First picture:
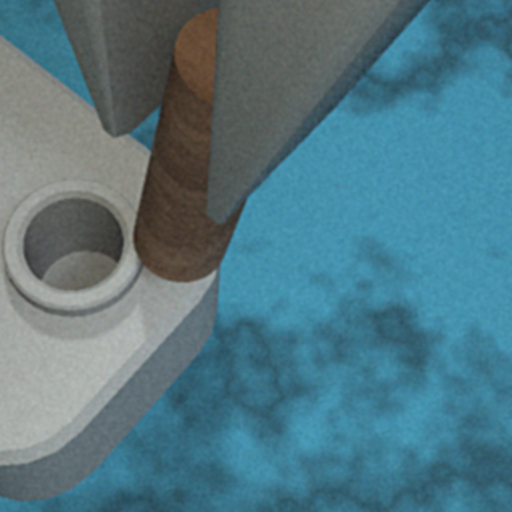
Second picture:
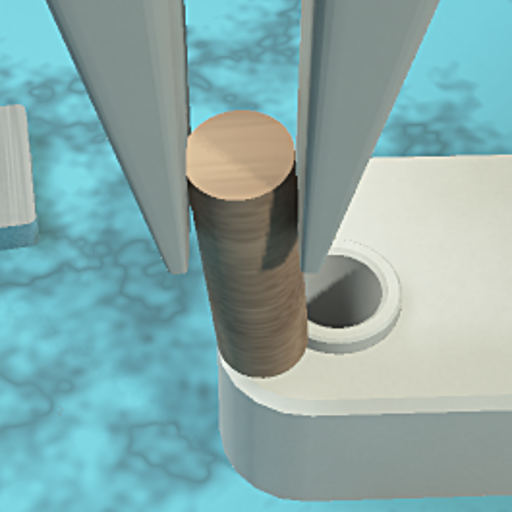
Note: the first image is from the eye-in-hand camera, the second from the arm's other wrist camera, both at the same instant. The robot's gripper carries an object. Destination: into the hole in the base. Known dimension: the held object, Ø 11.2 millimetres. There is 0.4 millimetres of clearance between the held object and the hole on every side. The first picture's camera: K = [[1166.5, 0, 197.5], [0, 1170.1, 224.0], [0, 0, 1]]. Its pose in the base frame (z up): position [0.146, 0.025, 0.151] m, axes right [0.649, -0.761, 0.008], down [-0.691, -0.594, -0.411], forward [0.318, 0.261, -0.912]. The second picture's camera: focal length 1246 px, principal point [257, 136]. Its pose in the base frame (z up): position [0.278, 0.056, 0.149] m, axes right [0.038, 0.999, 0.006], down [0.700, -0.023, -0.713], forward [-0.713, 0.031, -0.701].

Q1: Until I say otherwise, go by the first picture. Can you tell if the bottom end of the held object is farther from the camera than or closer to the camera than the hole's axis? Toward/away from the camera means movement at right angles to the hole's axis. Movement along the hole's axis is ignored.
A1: Closer

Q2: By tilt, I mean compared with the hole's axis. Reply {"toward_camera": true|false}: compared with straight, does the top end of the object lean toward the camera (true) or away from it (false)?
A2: {"toward_camera": false}

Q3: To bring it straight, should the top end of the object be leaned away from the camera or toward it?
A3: Lean it 2 degrees toward the camera.

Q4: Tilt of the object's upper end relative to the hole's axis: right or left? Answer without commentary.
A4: Right

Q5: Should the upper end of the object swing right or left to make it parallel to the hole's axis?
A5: Left

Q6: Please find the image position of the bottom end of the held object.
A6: [180, 238]

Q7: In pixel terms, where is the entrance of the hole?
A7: [72, 241]

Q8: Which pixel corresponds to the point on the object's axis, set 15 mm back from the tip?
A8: [199, 176]

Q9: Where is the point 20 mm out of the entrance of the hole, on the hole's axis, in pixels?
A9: [55, 163]

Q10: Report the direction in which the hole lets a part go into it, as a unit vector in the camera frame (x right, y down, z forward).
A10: [-0.01, 0.41, 0.91]

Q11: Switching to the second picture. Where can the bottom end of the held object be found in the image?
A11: [262, 336]

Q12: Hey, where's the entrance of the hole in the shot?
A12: [335, 287]

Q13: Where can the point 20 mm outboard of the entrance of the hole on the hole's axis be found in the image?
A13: [344, 179]

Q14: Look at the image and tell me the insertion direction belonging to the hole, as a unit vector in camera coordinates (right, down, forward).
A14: [-0.01, 0.71, 0.70]

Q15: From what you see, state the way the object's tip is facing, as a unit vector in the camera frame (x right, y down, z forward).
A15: [0.07, 0.62, 0.79]

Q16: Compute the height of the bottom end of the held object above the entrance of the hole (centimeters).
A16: 0.10

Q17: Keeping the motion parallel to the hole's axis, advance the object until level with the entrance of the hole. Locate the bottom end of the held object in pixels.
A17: [262, 341]

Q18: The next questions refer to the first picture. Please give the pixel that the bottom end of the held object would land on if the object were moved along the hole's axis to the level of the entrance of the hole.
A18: [180, 242]

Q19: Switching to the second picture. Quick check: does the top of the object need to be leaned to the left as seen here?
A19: No.

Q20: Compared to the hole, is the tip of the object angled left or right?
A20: Right.
